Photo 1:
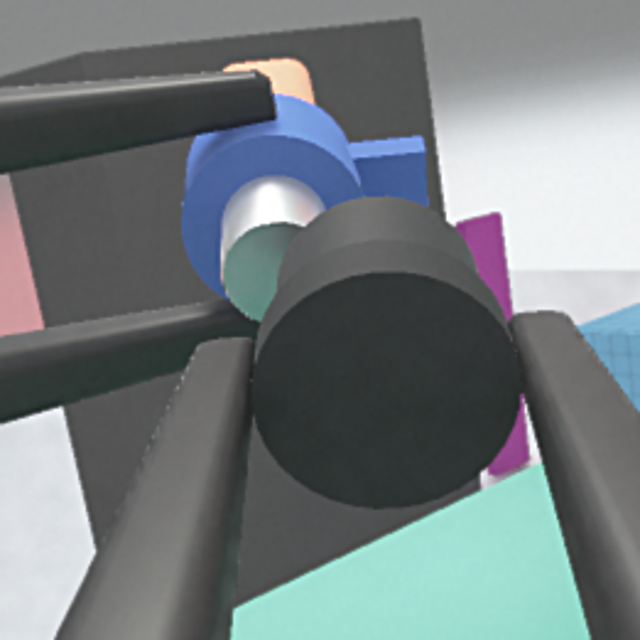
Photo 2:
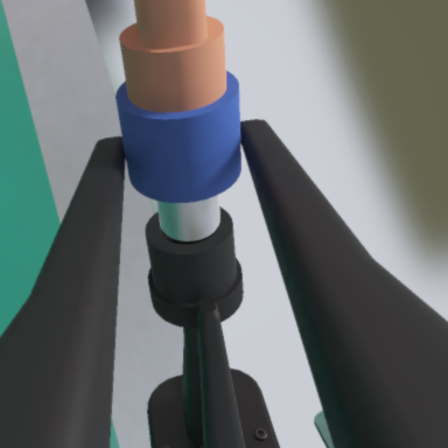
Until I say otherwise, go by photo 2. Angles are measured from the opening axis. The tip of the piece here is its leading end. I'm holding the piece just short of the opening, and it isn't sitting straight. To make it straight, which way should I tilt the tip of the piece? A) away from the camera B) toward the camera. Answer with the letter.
B
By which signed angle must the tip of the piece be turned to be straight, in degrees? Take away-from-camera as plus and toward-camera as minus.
-4°
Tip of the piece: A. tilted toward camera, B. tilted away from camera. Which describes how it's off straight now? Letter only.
B
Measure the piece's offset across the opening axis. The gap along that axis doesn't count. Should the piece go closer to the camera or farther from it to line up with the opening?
Farther
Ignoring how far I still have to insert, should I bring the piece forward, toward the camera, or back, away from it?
I should bring it back.
